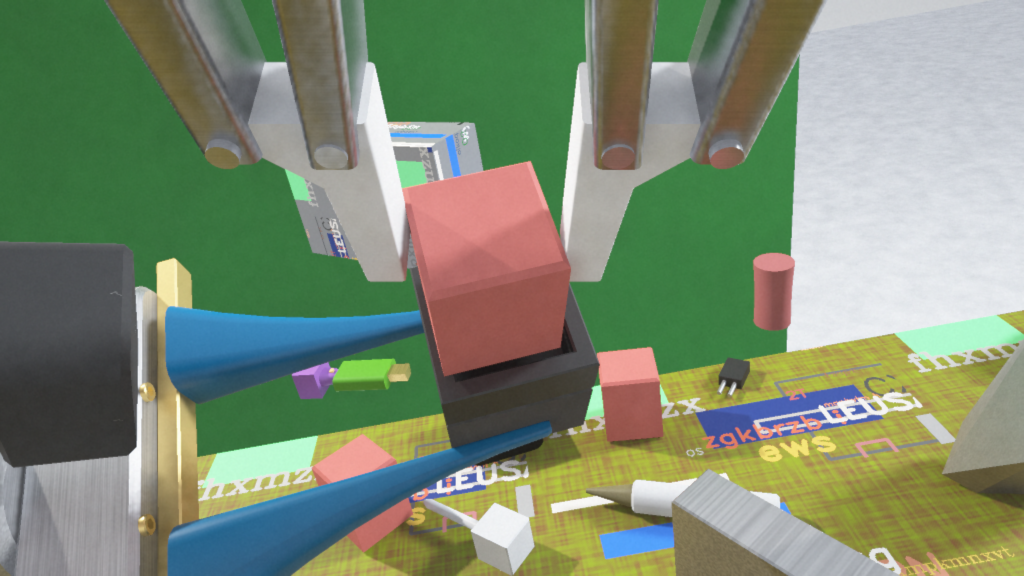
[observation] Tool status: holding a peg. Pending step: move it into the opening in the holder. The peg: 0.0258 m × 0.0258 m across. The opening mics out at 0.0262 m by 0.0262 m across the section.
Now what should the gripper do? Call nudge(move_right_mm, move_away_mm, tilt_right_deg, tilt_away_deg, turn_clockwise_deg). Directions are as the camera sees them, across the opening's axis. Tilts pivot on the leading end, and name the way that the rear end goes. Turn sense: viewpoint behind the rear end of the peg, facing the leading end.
nudge(2.8, 0.0, 0, 0, 0)
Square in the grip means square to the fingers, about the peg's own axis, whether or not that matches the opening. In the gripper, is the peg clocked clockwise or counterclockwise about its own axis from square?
Counterclockwise
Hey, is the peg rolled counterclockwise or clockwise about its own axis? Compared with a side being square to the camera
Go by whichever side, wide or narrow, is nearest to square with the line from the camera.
Counterclockwise
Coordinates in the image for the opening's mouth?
x=500, y=313
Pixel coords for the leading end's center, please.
x=488, y=313
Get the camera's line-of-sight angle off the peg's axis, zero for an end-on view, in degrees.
29 degrees
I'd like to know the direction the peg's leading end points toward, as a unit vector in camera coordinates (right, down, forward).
[0.00, 0.52, 0.86]
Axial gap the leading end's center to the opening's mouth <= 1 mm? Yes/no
Yes
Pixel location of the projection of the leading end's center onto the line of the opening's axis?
x=500, y=313
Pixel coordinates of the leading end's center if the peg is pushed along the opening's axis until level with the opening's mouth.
x=488, y=313
